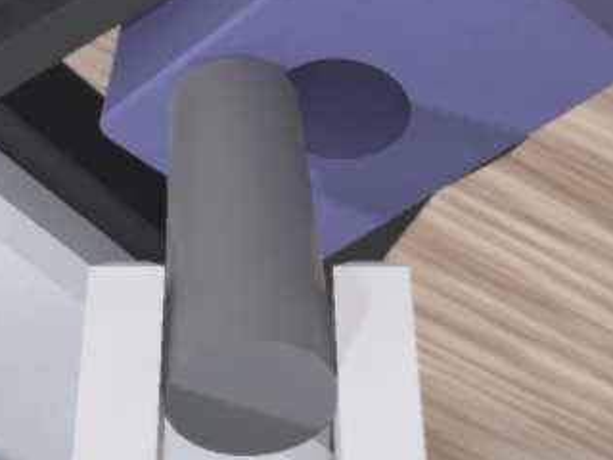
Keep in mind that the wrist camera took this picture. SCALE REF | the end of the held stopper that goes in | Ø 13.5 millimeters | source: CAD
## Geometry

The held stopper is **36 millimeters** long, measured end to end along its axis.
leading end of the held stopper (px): (234, 107)
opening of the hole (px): (338, 110)
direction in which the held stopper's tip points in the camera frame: [-0.05, -0.60, 0.80]
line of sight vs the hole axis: 46°
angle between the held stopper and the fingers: 8°
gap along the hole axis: 1.1 mm
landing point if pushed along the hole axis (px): (235, 98)
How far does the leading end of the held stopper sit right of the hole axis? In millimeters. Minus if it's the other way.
-10.2
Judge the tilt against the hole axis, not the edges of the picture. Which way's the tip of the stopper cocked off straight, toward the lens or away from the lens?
Away
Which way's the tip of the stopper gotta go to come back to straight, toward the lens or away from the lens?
Toward
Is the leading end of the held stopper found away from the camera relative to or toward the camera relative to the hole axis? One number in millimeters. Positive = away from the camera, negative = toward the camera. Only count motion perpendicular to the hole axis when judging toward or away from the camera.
-0.2
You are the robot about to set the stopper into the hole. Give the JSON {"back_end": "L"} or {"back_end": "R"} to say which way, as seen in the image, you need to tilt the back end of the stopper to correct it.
{"back_end": "L"}
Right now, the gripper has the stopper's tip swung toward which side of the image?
Left
